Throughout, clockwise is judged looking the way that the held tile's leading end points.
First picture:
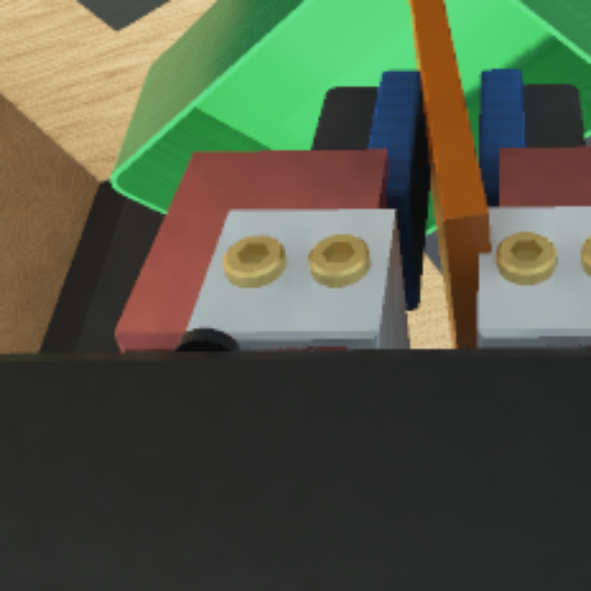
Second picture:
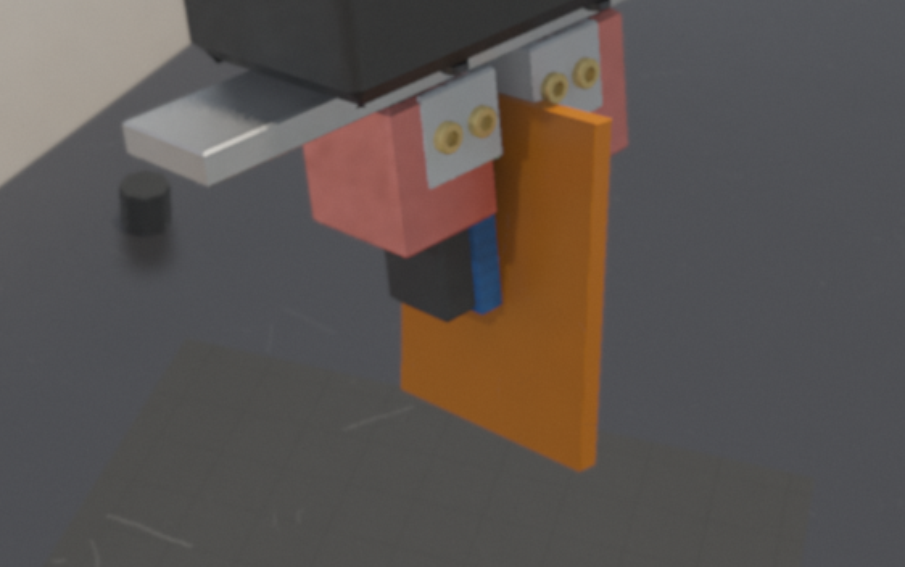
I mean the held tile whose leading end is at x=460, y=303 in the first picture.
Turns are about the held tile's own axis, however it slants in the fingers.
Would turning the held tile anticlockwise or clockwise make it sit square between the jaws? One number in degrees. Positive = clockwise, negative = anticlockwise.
8.3

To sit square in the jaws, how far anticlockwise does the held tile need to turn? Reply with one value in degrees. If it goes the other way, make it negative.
-8.3
